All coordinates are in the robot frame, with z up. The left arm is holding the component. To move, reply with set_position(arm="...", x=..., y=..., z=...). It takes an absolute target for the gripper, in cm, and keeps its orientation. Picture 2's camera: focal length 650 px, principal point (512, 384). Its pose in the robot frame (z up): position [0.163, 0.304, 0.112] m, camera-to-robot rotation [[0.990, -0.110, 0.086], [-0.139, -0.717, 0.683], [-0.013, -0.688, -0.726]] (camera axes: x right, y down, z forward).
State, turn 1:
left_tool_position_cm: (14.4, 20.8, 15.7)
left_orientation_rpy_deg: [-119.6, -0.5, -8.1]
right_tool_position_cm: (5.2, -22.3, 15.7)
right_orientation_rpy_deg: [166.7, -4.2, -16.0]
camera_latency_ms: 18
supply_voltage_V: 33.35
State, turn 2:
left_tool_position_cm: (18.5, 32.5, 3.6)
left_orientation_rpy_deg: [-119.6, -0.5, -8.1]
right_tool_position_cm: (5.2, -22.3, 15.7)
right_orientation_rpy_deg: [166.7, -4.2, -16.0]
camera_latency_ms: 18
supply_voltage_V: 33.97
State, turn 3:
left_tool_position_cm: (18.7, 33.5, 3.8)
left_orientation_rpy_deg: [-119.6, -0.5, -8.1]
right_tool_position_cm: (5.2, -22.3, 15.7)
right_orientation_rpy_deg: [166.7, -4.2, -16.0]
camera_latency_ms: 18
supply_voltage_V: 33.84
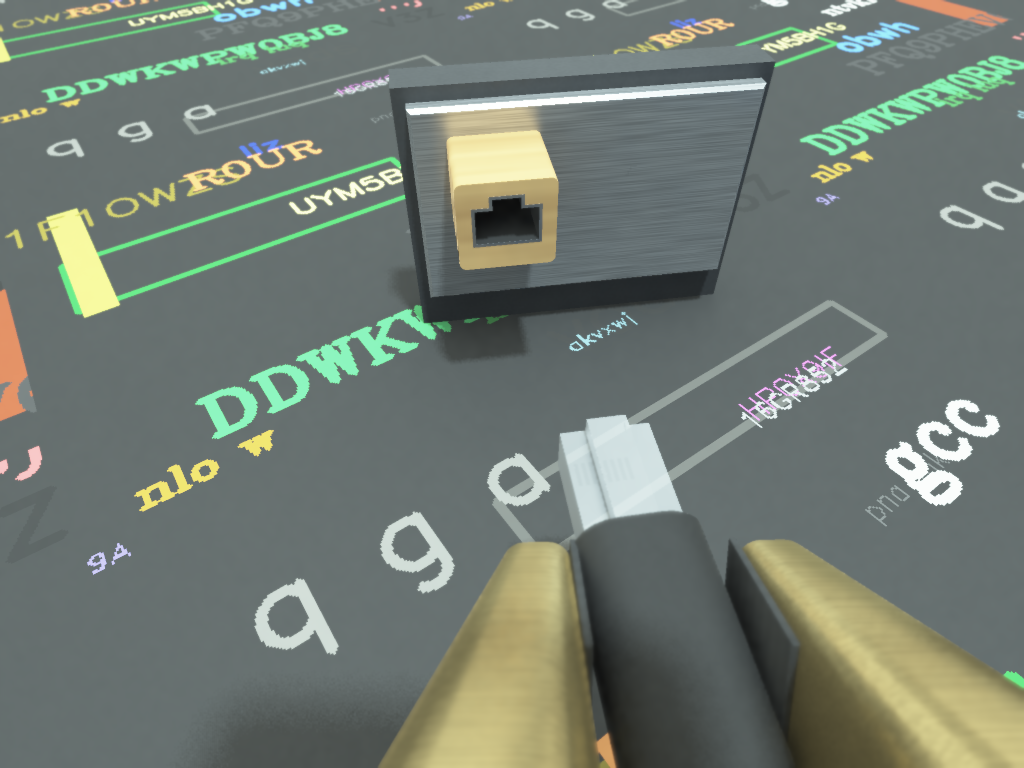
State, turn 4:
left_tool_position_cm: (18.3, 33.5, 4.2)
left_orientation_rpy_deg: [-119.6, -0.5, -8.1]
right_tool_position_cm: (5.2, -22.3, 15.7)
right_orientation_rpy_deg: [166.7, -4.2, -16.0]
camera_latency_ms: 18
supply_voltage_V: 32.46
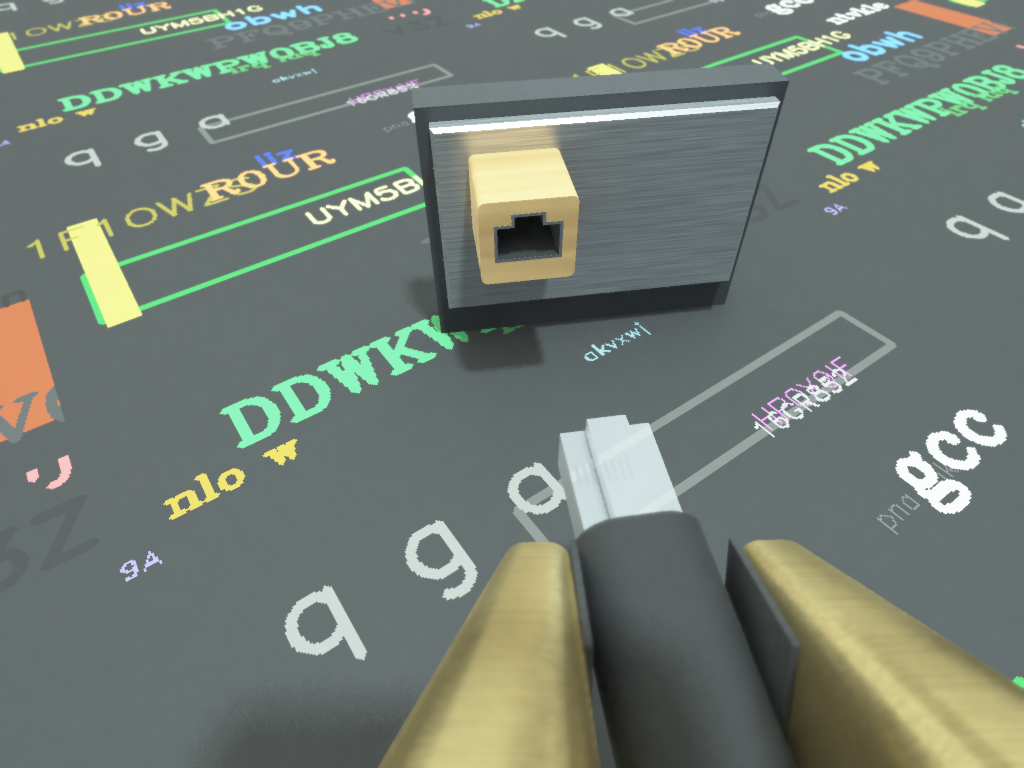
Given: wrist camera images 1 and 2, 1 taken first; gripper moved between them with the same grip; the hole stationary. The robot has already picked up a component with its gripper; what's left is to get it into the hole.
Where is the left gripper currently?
(18.3, 33.5, 4.2)

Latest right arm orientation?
[166.7, -4.2, -16.0]

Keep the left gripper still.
set_position(arm="left", x=18.3, y=33.5, z=4.2)
